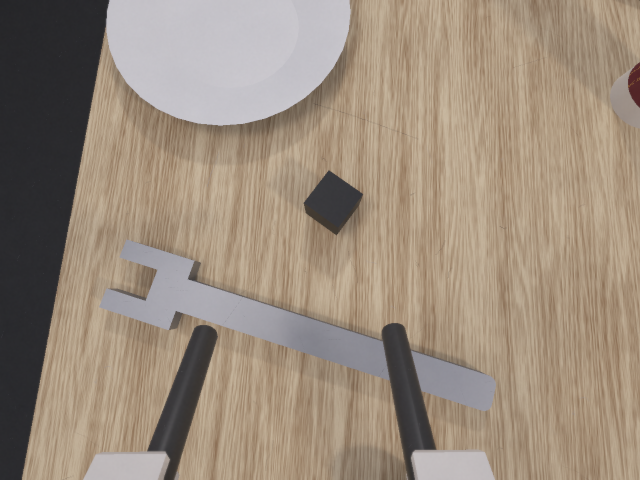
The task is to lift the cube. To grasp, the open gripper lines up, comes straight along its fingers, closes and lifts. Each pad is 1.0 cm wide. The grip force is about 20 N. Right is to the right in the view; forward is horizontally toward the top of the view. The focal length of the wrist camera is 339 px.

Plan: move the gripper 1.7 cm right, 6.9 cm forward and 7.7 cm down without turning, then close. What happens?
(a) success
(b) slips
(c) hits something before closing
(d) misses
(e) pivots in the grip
b
